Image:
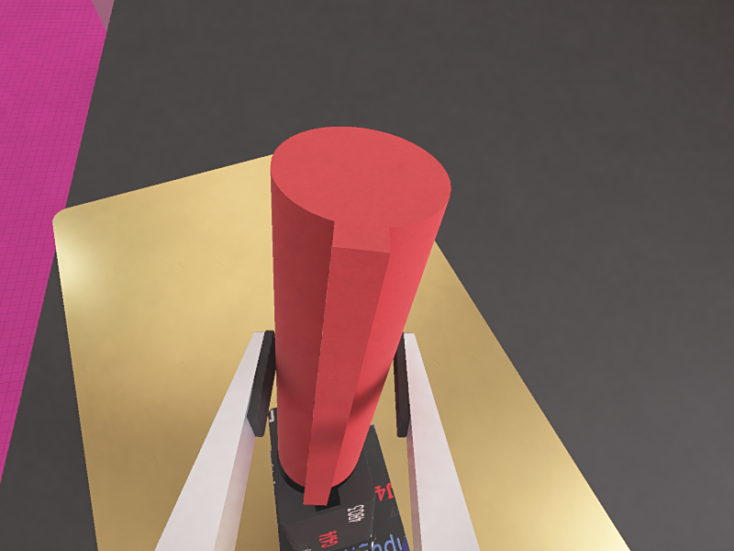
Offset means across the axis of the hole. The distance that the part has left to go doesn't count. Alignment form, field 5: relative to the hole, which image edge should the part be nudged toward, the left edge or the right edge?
Left edge

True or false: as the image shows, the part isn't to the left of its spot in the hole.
True

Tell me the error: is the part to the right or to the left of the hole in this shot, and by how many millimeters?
To the right, 1.0 millimeters

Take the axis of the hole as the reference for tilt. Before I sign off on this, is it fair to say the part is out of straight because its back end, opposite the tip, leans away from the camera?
No

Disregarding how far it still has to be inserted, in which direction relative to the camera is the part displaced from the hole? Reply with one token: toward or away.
toward

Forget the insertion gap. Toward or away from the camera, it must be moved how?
Away from the camera

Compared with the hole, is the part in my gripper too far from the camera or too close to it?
It's too close to the camera.

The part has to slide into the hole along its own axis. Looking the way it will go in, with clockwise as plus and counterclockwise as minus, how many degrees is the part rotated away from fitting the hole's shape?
+15°

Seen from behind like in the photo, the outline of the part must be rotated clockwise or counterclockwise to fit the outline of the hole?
counterclockwise

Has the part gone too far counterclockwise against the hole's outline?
No

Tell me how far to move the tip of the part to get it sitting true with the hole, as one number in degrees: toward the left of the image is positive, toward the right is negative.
-7°

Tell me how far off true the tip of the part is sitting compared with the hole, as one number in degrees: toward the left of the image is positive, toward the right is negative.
7°

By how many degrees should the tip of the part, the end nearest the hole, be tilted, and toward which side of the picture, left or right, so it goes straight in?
7° to the right
